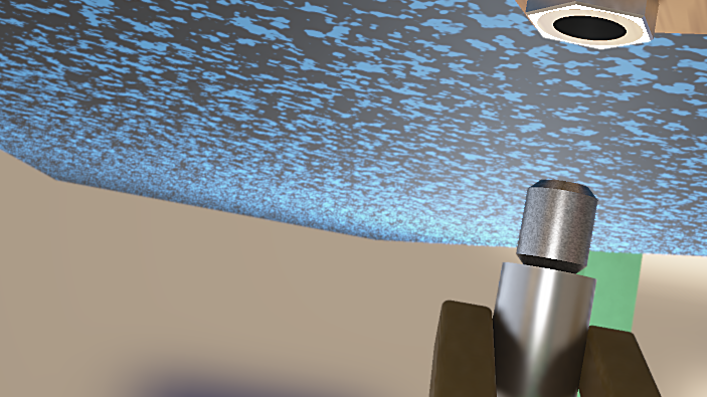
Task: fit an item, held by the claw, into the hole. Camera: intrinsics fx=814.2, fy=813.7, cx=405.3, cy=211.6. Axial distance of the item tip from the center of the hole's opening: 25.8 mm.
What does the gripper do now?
It's lined up and straight, so guide it straight in.
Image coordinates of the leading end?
(564, 184)
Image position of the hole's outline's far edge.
(587, 39)
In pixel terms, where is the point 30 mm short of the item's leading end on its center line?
(531, 371)
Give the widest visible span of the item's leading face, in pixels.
50 px
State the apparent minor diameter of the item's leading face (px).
7 px
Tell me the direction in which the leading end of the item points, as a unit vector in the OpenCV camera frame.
[0.18, -0.98, 0.08]
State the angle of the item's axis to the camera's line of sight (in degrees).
81.8°
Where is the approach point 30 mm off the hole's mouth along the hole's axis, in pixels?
(560, 210)
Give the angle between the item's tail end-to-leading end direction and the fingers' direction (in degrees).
68.5°
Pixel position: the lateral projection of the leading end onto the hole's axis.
(564, 184)
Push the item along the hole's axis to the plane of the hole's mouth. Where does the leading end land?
(589, 28)
